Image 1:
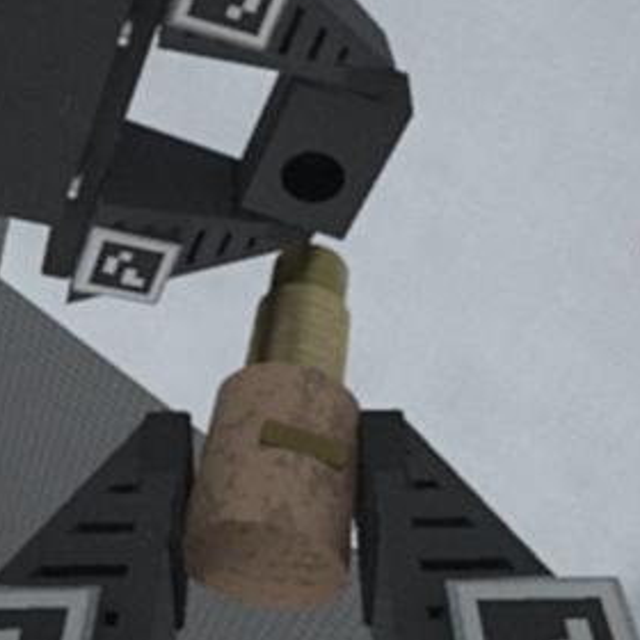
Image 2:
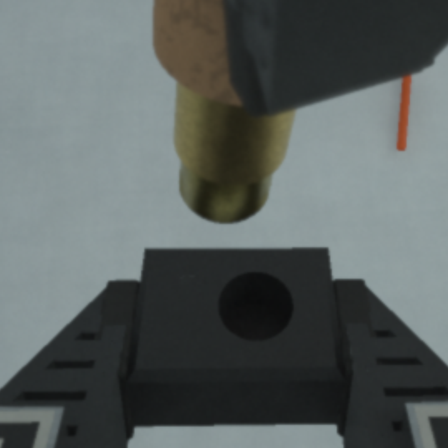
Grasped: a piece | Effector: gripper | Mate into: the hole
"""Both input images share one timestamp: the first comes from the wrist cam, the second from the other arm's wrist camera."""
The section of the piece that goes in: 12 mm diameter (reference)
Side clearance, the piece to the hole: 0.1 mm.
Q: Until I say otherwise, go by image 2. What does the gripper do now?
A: Swing the piece's back end 5.7° left and 3.4° farther from the camera, pivoting on its tip. Move the piece 4.8 mm right and 1.4 mm farther from the camera. Then guide it straight in.

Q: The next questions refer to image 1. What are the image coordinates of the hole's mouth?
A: [312, 177]

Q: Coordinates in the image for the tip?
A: [311, 268]

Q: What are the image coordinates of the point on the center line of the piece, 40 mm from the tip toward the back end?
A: [271, 515]

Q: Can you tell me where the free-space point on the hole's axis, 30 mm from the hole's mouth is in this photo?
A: [307, 292]

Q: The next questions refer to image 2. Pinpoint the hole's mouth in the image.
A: [255, 304]

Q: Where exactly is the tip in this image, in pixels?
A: [224, 187]

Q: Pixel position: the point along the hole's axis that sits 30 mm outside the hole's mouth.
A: [260, 179]

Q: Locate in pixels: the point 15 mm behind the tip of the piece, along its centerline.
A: [235, 108]

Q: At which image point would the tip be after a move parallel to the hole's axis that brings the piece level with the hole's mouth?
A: [225, 312]

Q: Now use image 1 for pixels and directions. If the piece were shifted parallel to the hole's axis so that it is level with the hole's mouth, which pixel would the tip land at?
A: [315, 156]

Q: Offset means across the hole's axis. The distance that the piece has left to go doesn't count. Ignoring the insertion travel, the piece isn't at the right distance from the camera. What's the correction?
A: Move it farther from the camera.

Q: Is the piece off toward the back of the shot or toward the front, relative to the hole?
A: Toward the front

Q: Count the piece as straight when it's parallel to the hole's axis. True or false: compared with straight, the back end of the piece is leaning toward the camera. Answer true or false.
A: false

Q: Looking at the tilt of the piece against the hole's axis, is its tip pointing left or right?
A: right

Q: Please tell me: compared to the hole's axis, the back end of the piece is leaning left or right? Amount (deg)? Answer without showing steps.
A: left, 5.2°
